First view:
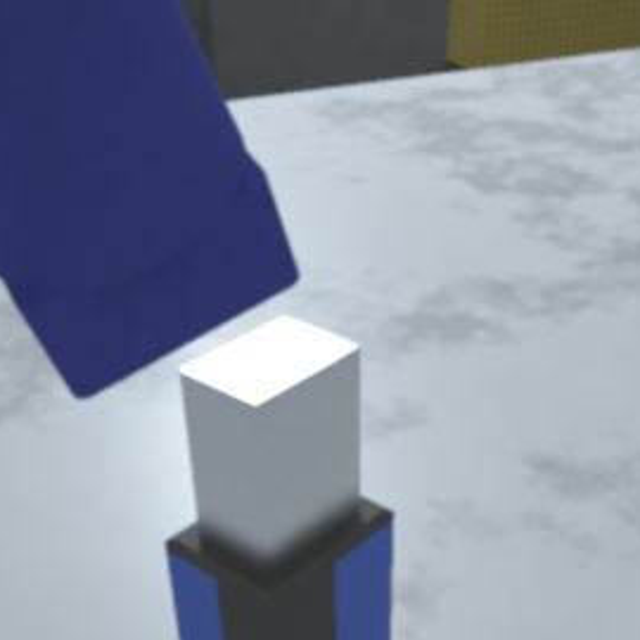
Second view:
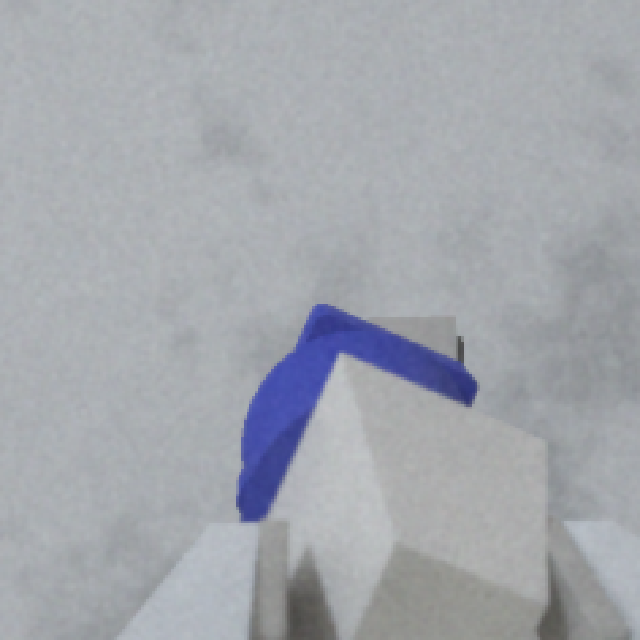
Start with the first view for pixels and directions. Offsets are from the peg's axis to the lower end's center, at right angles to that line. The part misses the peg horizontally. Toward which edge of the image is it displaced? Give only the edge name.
left
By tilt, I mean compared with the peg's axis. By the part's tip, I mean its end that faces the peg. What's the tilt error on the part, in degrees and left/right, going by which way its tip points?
14.6° right
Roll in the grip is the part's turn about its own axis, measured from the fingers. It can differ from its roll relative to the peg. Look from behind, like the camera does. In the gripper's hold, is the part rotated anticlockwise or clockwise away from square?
It's rotated clockwise by 24.1 degrees.
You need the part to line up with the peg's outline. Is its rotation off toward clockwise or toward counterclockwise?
It's off toward clockwise.
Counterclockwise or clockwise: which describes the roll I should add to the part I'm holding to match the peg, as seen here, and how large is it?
Counterclockwise, 23.8°.
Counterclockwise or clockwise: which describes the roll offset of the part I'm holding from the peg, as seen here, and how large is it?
Clockwise, 23.8°.
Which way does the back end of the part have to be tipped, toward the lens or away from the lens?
Away from the lens
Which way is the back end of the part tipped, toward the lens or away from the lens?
Toward the lens
